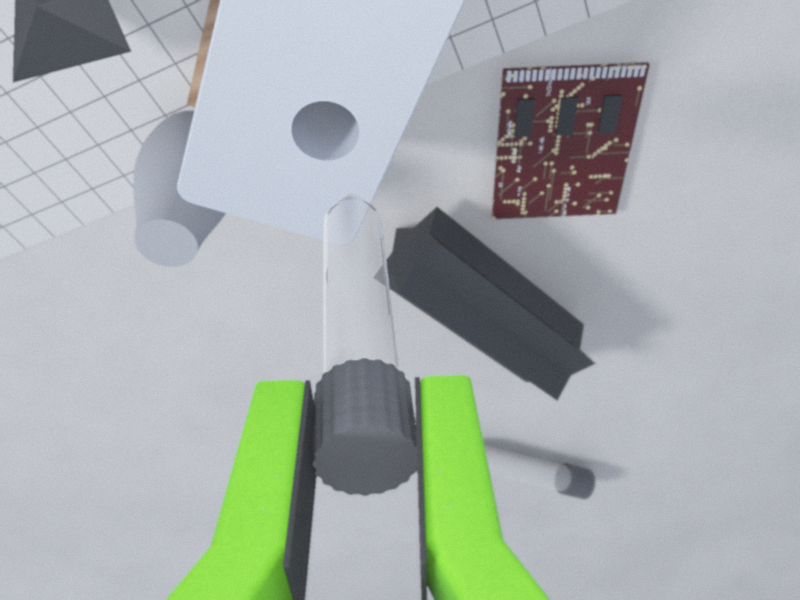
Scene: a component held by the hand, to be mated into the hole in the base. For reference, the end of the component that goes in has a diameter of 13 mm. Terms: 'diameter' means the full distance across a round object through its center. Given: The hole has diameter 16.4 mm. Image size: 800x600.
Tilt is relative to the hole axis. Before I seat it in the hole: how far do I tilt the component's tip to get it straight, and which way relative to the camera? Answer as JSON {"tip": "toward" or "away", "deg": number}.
{"tip": "toward", "deg": 6.0}
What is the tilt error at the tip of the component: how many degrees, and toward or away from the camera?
6.0° away from the camera
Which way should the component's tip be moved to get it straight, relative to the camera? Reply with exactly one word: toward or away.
toward
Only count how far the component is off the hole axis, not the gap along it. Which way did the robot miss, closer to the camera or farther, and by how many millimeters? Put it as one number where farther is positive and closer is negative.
+9 mm
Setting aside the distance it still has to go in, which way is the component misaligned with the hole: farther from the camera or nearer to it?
Farther
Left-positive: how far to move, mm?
7 mm
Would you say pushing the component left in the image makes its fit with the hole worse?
No
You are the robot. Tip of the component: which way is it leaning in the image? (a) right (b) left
b
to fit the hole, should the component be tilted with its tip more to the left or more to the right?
right
